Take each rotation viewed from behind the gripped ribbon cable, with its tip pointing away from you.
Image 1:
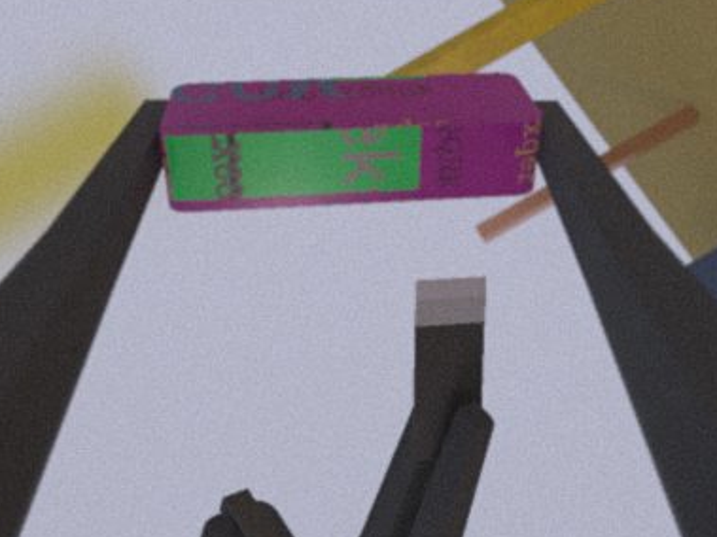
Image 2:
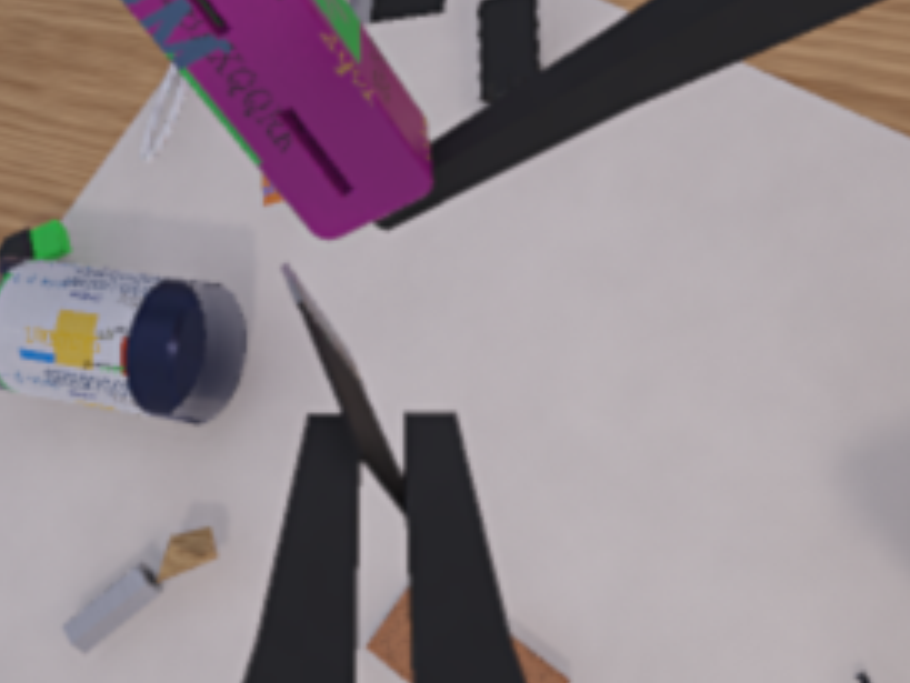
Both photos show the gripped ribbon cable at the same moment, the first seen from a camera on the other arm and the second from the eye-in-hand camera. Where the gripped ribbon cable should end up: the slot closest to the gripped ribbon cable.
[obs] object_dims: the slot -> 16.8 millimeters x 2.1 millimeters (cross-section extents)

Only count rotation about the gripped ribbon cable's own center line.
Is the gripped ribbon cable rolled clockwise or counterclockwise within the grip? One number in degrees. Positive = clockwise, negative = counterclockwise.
-29

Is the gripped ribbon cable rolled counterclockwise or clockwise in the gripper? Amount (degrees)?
counterclockwise, 29 degrees

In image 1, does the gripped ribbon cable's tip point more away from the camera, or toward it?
toward
